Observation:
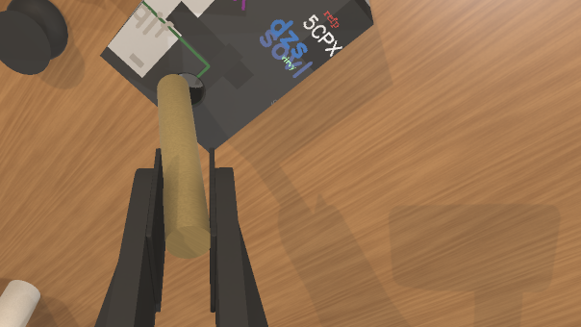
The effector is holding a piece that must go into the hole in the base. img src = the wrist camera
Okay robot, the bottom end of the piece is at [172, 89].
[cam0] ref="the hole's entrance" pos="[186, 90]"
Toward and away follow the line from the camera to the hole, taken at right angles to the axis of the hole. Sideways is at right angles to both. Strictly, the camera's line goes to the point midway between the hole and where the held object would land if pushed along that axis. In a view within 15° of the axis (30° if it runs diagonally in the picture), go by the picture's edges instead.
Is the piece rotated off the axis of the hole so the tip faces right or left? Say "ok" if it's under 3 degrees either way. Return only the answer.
left
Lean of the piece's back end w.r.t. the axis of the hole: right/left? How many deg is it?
14.3 degrees right
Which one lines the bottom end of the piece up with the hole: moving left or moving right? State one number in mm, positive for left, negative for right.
-4.0
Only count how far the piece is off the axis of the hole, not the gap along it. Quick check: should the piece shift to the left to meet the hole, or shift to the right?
It should shift to the right.
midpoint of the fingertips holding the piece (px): [186, 188]
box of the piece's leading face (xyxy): [157, 74, 188, 103]
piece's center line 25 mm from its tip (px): [177, 134]
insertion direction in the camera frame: [0.20, -0.68, 0.70]
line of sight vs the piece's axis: 28.1 degrees
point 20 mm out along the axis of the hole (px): [172, 125]
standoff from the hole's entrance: 1.6 mm
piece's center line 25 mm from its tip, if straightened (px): [152, 133]
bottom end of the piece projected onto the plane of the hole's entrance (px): [174, 86]
